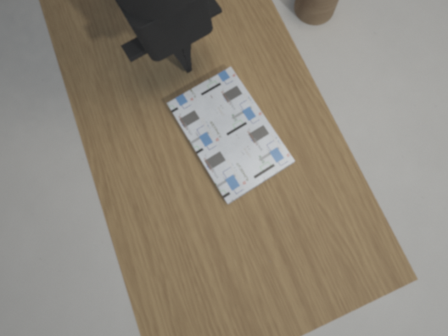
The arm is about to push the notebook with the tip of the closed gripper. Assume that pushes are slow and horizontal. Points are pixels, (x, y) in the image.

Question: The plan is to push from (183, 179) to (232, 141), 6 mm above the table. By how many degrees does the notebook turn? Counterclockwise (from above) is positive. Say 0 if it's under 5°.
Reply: 11
